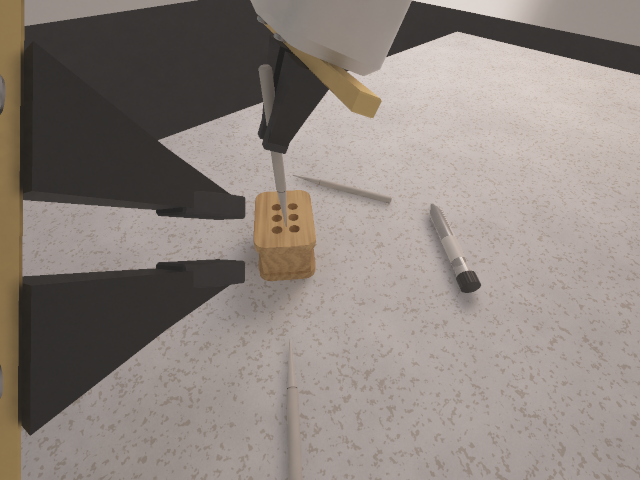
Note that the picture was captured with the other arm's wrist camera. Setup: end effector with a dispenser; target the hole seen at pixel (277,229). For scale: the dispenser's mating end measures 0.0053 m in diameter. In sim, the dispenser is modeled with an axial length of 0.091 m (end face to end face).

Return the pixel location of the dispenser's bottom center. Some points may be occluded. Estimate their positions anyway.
(286, 226)
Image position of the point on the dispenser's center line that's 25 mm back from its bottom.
(281, 192)
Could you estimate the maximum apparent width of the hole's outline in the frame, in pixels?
11
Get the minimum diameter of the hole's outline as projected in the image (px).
8
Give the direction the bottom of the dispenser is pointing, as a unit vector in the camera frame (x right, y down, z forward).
[0.03, 0.74, 0.67]
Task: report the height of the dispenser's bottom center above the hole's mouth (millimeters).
1.2
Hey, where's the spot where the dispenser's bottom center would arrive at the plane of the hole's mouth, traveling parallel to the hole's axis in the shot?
(286, 227)
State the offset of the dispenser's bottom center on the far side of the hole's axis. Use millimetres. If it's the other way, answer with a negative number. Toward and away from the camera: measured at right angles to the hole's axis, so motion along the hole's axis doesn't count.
1.1
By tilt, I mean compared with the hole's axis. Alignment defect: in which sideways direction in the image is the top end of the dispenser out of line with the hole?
Left
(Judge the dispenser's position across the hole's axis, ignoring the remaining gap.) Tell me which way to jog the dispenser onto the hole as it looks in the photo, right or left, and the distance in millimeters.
Left, 5.9 millimeters
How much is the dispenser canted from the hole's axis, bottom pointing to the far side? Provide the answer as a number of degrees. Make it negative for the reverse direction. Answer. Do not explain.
-5.0
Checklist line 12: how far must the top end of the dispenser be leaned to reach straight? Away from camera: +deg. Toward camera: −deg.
-5.0°
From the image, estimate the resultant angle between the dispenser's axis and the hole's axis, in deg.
5.5
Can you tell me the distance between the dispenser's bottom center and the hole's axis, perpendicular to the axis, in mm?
6.0
